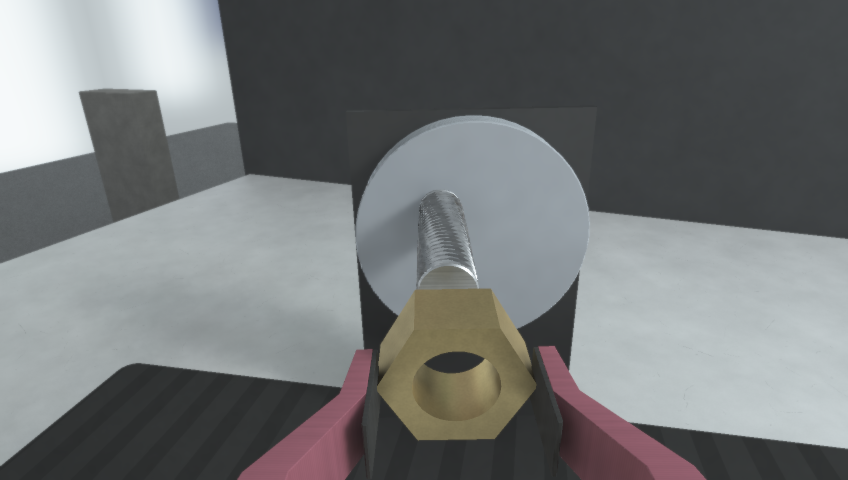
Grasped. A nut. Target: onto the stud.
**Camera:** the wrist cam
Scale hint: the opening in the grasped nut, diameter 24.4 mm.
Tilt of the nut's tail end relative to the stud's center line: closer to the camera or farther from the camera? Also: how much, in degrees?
3° farther
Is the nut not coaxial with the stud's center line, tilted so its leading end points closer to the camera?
yes
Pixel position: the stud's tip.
[448, 292]
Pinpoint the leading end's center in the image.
[452, 342]
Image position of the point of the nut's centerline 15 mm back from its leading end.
[455, 374]
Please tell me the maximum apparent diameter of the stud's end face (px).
59
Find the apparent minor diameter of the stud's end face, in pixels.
52
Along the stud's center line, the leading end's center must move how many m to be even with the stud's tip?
0.0320 m
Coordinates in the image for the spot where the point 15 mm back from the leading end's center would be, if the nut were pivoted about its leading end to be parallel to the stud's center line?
[455, 372]
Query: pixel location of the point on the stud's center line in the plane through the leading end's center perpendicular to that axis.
[452, 341]
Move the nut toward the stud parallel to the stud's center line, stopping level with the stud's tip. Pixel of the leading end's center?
[448, 293]
